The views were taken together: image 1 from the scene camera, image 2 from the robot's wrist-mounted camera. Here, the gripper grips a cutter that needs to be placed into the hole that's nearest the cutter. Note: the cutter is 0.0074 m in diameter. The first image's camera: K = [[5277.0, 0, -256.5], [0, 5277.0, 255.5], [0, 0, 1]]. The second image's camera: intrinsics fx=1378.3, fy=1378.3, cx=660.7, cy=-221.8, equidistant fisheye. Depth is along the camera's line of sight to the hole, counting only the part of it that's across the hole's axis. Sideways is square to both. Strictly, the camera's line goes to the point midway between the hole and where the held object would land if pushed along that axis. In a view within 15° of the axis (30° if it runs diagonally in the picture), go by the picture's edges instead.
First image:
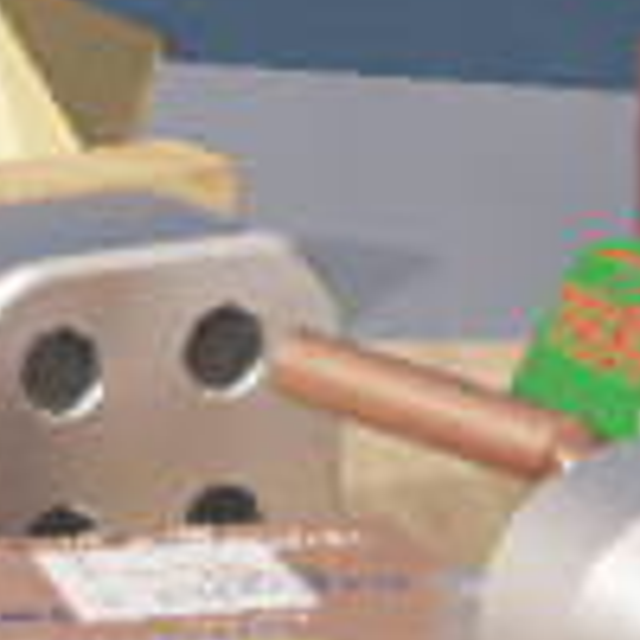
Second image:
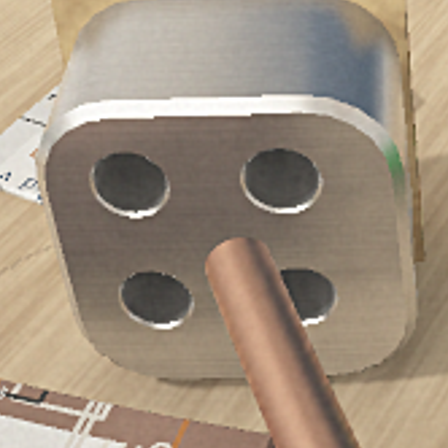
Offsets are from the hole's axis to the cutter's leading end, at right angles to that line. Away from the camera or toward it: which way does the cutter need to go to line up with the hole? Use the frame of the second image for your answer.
away
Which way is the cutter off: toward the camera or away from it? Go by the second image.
Toward the camera, 2.7 mm.
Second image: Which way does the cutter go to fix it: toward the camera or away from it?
Away from the camera, 2.7 mm.
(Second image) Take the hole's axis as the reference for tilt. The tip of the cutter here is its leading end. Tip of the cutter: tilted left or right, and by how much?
Left by 19.9°
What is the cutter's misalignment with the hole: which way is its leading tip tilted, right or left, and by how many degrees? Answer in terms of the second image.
Left, 19.9 degrees
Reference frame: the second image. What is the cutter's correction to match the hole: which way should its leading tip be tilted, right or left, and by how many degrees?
Right, 19.9 degrees
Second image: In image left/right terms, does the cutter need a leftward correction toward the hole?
No
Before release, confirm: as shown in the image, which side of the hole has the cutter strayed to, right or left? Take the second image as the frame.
Left
